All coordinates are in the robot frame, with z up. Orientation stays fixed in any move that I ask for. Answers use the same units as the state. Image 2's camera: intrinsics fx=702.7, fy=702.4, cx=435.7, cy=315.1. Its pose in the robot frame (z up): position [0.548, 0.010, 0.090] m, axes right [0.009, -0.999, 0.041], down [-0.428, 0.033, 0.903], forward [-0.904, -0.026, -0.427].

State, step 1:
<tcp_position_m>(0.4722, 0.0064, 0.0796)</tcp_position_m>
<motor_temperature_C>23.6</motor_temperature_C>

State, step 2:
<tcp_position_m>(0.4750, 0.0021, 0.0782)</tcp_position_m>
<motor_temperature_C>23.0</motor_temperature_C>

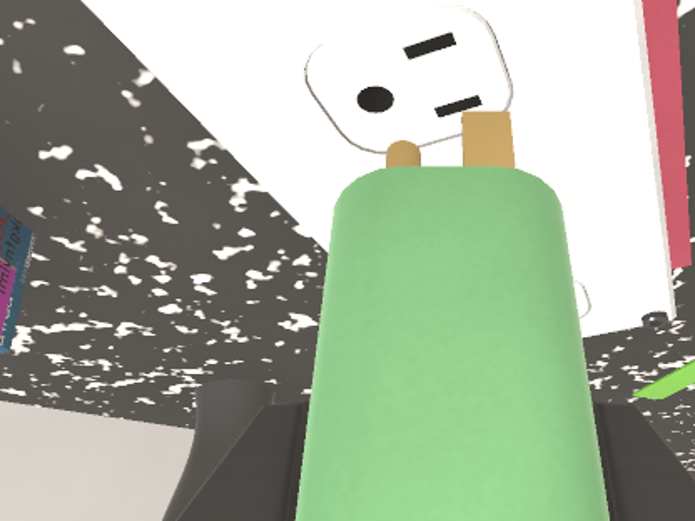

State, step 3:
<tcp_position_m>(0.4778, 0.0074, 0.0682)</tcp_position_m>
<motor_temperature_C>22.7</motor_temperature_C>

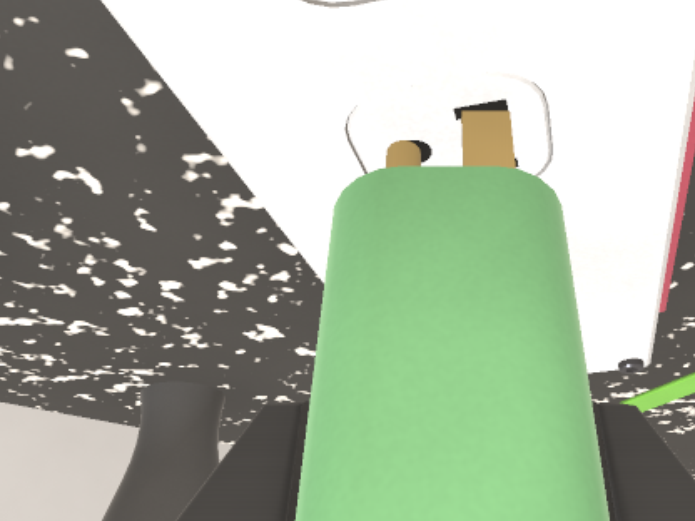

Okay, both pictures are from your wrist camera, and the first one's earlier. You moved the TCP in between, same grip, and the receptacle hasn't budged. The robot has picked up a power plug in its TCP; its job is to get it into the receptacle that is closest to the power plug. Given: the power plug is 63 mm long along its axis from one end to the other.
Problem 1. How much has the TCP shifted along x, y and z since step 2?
(0.0028, 0.0053, -0.0100)

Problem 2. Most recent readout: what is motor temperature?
22.7 C
